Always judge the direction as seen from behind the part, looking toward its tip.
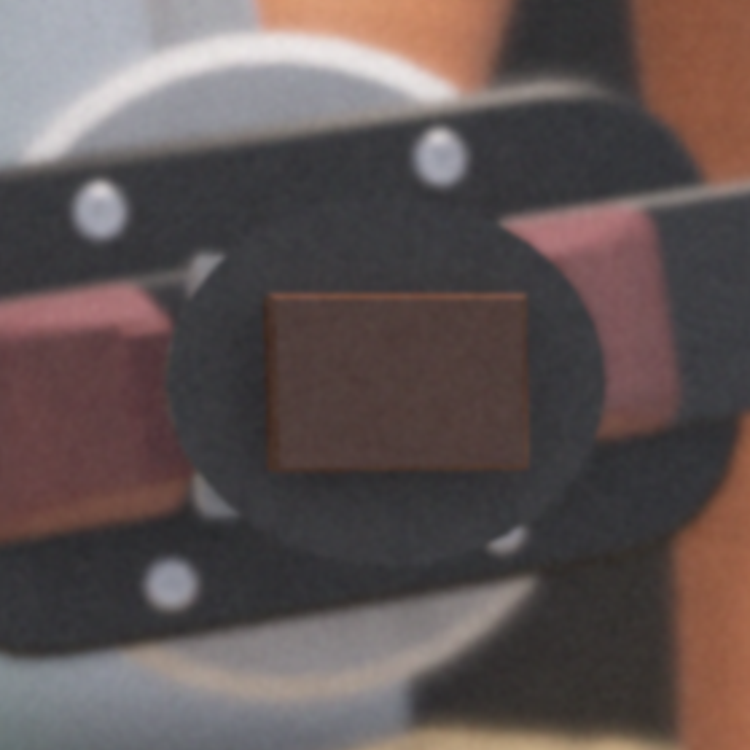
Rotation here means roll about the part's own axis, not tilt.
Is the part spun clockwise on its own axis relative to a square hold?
No
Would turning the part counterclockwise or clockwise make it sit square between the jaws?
Clockwise
